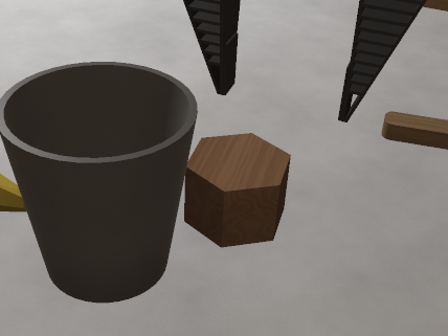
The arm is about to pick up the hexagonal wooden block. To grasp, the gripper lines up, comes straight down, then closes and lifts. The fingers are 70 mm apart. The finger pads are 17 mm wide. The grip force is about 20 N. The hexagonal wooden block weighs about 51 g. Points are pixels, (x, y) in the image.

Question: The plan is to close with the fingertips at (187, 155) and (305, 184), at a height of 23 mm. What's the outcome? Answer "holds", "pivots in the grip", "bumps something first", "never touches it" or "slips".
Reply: holds
